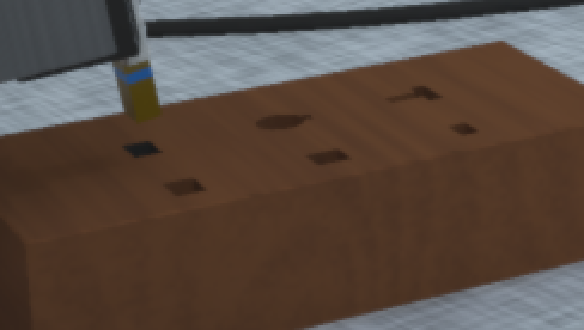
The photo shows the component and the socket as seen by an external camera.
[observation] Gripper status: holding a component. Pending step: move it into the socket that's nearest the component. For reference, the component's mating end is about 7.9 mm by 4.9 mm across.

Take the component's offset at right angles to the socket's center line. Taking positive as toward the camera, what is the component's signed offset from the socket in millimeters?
+2.7 mm

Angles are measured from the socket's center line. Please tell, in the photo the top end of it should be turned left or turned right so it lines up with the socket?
right

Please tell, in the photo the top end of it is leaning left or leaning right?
left

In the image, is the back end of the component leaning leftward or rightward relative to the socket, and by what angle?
Leftward, 8°

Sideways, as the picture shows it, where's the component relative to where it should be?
Too far right

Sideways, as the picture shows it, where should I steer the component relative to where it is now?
Further left

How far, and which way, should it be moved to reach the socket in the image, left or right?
0.7 mm left
